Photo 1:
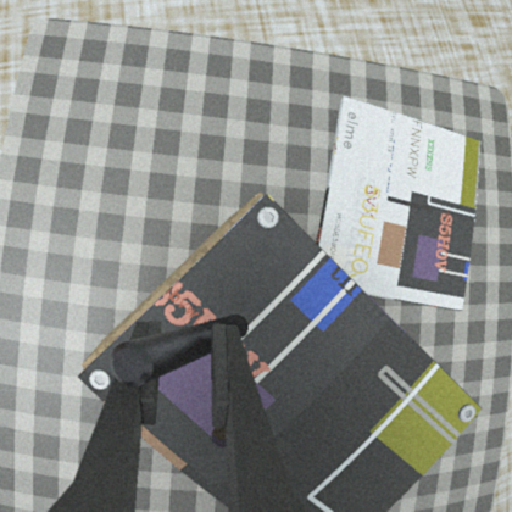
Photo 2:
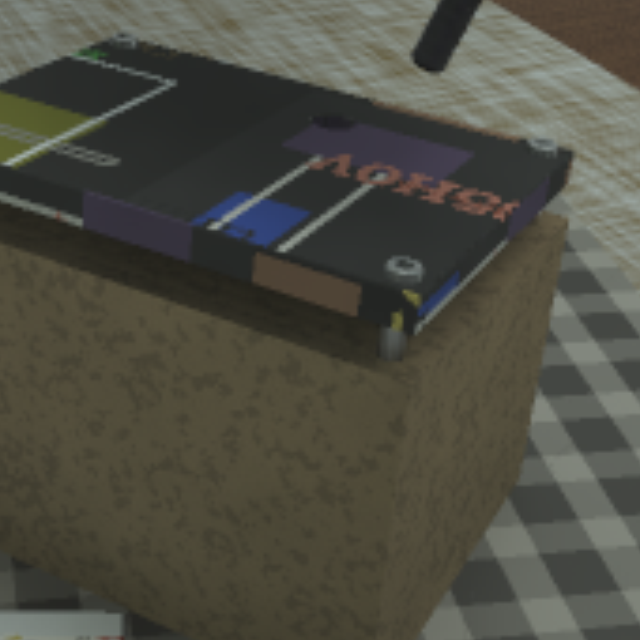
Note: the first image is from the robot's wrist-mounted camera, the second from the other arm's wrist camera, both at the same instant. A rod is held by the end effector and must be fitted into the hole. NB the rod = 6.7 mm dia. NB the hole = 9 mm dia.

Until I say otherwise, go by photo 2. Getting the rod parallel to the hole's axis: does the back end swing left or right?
Left

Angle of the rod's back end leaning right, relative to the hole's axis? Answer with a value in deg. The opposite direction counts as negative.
19

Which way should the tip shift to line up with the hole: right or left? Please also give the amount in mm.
16.0 mm left

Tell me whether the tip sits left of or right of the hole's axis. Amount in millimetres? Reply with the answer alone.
16.0 mm right

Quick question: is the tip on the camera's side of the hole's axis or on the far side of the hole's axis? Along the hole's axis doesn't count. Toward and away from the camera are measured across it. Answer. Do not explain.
Camera's side

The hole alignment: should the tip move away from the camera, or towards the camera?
Away
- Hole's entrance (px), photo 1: (225, 436)
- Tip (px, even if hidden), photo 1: (236, 326)
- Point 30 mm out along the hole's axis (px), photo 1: (233, 477)
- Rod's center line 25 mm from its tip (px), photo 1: (207, 337)
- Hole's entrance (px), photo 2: (333, 121)
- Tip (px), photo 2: (424, 67)
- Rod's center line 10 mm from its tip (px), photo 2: (451, 17)
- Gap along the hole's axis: 26.5 mm
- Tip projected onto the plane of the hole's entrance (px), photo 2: (403, 201)
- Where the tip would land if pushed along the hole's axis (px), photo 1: (228, 312)

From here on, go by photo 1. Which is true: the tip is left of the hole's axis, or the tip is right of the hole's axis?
Right
